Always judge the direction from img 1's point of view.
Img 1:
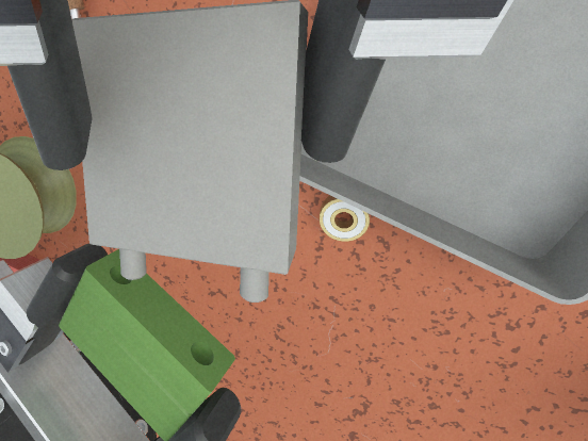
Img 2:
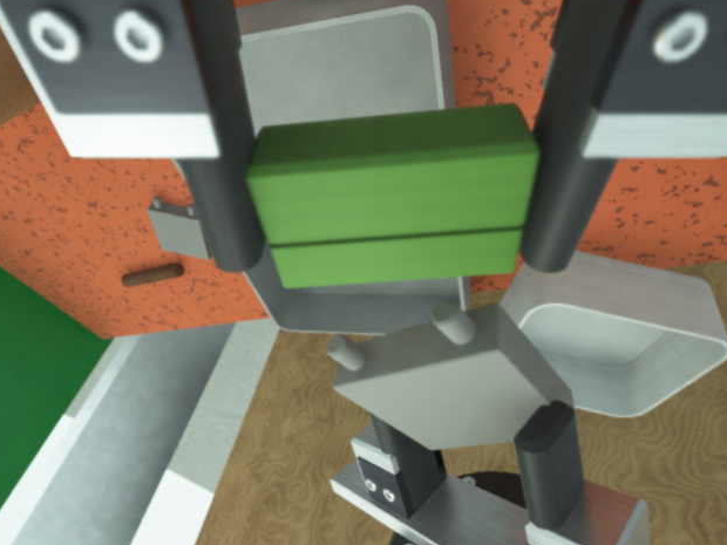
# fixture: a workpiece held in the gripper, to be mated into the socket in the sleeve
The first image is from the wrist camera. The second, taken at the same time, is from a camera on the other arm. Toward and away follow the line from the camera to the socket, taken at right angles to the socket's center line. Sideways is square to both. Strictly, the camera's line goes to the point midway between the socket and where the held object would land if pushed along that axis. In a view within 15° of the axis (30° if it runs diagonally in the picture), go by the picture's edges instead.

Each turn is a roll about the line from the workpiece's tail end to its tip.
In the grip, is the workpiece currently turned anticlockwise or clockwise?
Clockwise

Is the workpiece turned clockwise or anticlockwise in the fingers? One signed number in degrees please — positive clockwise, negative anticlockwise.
24
